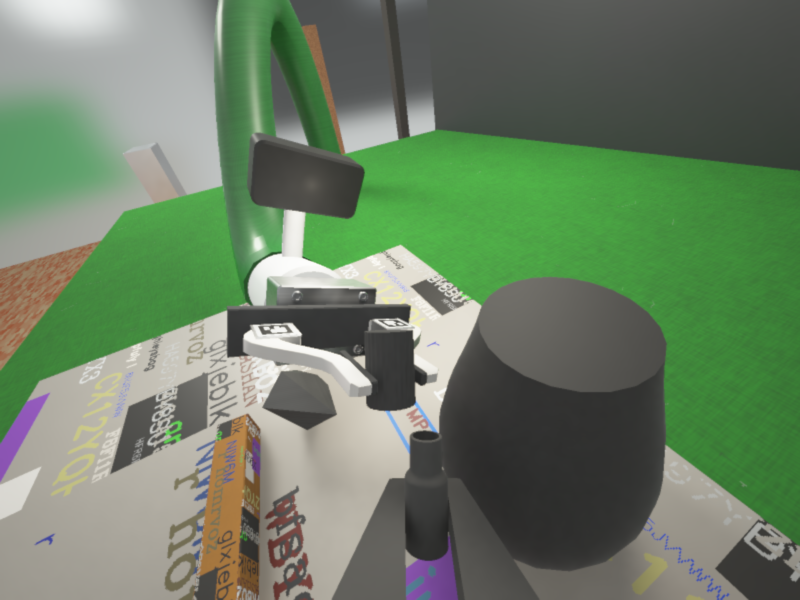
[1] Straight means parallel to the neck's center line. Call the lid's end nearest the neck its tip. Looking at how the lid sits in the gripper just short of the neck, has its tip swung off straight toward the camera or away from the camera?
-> Its tip has swung 2° away from the camera.
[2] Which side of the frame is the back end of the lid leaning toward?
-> Left
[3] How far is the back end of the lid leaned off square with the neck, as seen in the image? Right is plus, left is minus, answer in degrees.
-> -2°
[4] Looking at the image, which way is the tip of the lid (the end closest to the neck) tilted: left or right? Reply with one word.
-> right
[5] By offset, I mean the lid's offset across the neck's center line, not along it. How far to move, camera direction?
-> 4 mm toward the camera.
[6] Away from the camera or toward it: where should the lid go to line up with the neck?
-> Toward it
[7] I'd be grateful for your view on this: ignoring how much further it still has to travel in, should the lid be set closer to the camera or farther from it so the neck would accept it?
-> closer
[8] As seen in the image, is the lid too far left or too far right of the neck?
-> Too far left
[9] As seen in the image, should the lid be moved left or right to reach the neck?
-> Right
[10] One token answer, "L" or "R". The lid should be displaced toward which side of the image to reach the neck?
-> R
